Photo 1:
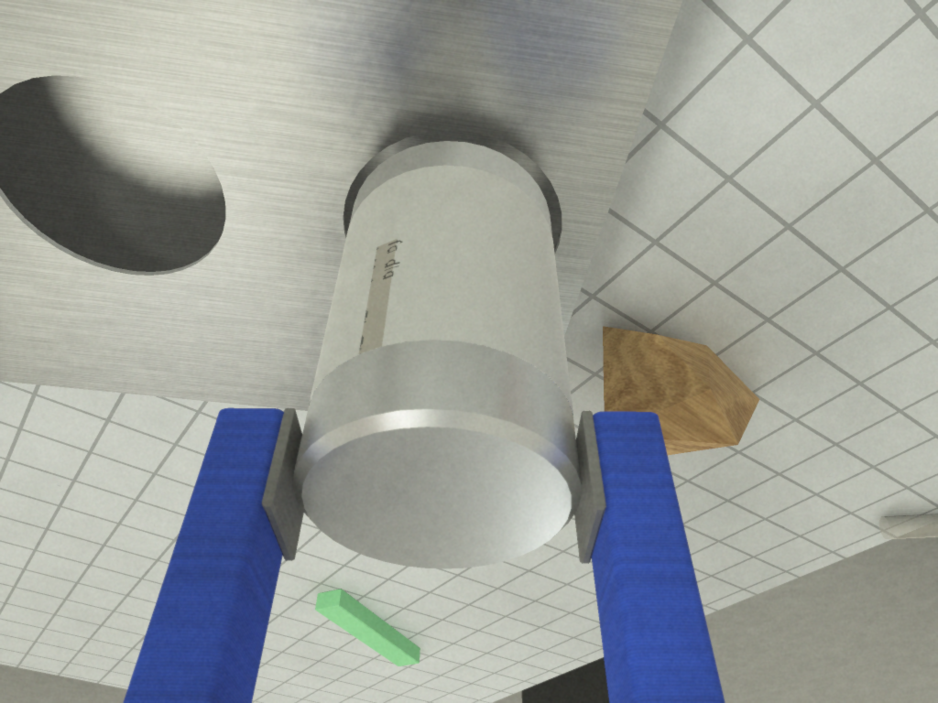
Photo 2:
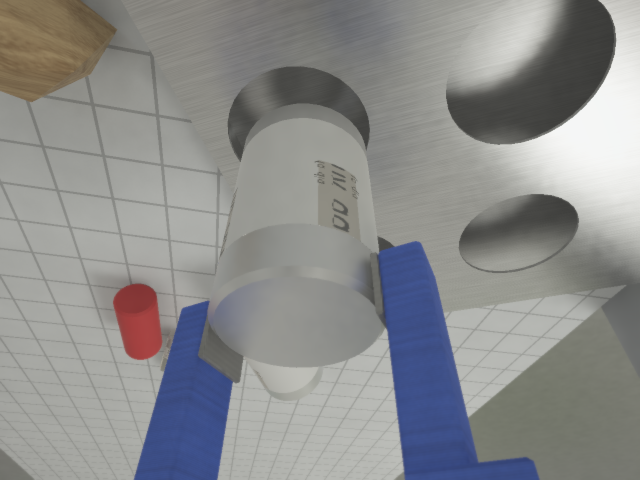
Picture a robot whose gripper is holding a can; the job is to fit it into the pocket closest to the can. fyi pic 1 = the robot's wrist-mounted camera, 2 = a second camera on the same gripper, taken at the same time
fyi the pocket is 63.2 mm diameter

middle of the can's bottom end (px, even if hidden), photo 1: (451,226)
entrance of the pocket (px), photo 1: (452,230)
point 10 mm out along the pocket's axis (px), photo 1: (451,252)
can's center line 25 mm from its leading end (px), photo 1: (448,286)
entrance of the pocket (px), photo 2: (299,136)
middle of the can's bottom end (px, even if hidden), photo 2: (305,157)
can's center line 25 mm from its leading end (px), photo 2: (303,193)
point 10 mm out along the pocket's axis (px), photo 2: (298,149)
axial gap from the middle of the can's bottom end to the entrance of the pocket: 7 mm
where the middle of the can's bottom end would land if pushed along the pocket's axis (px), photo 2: (305,148)
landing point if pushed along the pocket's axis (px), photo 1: (452,211)
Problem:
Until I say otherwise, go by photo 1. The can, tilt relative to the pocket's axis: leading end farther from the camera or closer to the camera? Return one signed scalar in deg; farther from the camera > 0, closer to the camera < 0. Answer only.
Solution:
0
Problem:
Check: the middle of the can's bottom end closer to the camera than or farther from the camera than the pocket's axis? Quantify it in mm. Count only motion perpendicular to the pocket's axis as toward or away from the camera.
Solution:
7 mm closer
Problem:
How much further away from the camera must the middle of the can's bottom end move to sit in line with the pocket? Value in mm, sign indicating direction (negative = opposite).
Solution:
7
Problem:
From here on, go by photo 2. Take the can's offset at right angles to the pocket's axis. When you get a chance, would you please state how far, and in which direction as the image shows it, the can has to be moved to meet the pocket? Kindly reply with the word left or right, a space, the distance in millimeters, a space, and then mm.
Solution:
left 3 mm
